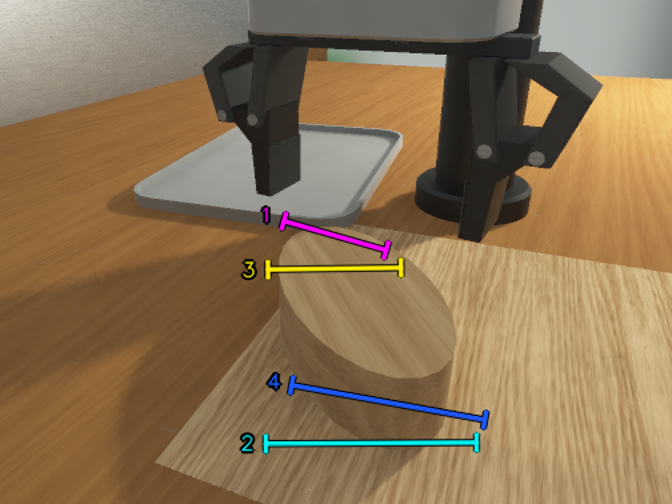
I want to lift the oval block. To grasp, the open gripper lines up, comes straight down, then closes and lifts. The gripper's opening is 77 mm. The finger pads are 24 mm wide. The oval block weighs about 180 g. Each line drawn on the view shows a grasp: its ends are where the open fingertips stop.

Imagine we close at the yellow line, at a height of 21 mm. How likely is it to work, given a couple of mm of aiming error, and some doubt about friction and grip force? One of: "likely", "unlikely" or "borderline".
likely
